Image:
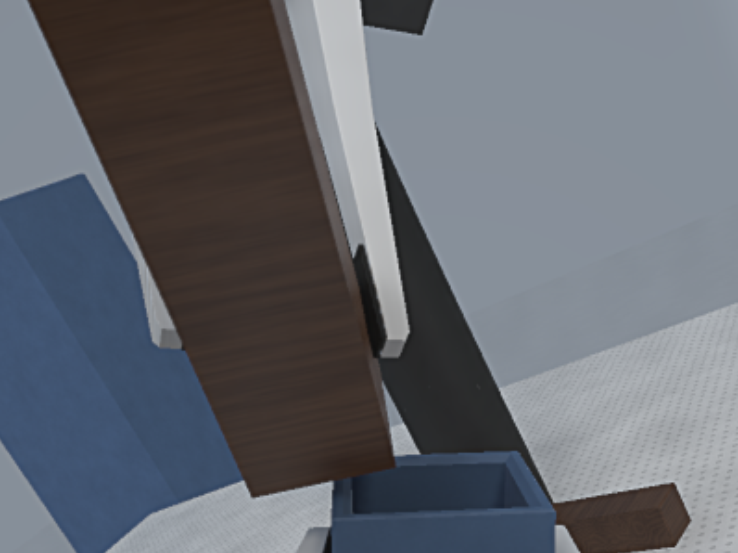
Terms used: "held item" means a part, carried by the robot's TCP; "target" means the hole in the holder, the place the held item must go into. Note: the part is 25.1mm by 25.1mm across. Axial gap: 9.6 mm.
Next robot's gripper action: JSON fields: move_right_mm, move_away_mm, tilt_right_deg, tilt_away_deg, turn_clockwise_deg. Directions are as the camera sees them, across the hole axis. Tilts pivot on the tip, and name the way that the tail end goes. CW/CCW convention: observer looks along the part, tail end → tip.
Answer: {"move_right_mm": 20.4, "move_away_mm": 1.0, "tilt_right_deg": 10, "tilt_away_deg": 31, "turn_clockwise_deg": 1}
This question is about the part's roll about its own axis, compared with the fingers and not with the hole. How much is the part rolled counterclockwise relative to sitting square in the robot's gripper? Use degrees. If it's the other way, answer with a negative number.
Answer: -7
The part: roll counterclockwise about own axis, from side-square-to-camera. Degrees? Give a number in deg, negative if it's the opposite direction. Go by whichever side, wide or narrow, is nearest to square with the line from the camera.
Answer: -9
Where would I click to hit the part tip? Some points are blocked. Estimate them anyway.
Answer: x=320, y=435
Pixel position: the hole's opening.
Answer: x=434, y=481
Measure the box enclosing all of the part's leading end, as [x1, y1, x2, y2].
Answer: [255, 378, 391, 496]
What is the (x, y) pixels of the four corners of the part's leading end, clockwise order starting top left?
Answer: x=255, y=404, x=377, y=378, x=391, y=468, x=258, y=496
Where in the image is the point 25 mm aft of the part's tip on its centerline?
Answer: x=283, y=327
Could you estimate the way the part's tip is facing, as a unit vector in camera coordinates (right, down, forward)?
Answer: [0.15, 0.65, 0.74]
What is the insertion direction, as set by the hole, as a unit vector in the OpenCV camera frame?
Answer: [0.01, 0.95, 0.30]
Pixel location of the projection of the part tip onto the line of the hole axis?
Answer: x=434, y=430
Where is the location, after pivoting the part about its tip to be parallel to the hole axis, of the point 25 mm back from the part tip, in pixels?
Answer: x=313, y=293
